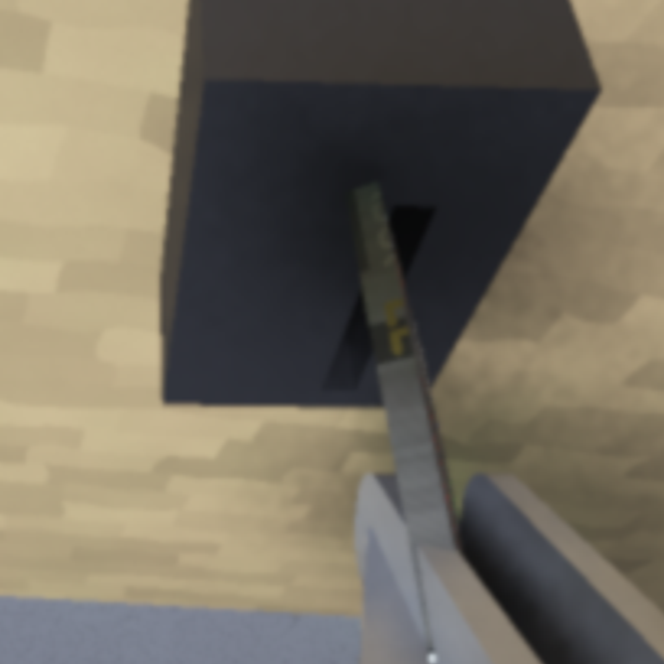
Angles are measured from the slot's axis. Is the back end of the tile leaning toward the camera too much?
Yes
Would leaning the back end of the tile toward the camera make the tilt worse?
Yes
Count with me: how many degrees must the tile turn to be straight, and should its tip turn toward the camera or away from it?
3 degrees, toward the camera.
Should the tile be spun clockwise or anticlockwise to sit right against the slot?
clockwise
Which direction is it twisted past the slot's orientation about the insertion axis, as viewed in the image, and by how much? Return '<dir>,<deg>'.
counterclockwise,25
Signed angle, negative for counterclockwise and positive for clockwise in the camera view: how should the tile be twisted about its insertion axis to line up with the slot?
25°
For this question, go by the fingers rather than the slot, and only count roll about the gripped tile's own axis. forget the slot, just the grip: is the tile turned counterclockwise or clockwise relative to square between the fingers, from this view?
counterclockwise
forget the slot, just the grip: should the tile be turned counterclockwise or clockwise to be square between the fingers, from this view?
clockwise
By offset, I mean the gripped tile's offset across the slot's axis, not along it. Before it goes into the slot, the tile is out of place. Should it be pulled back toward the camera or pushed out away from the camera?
Pushed out
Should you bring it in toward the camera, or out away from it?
Out away from it
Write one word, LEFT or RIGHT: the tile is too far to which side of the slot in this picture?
RIGHT
